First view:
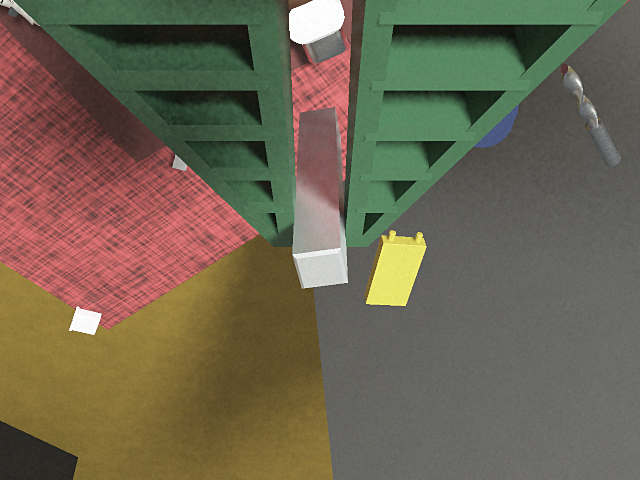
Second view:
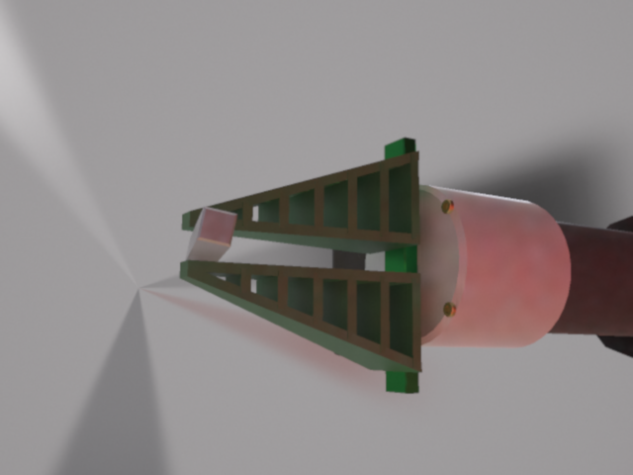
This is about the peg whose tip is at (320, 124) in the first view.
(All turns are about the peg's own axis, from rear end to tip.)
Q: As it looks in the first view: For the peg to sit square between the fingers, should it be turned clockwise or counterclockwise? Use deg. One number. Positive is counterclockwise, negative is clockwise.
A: -10

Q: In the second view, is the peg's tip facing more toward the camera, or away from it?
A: Toward

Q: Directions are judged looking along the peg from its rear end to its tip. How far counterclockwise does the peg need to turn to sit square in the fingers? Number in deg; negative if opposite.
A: -10
